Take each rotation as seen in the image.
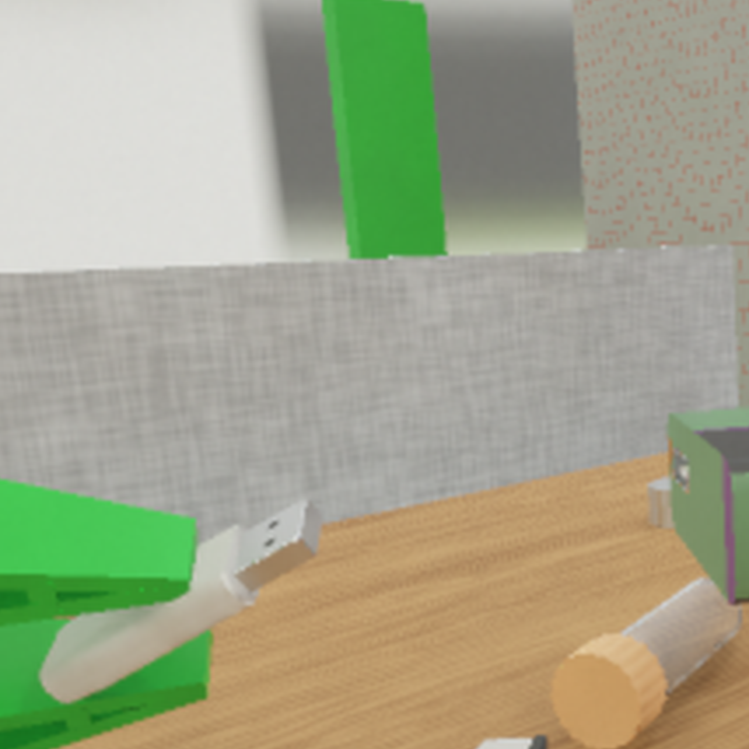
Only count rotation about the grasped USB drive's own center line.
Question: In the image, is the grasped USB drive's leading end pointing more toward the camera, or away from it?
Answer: Toward
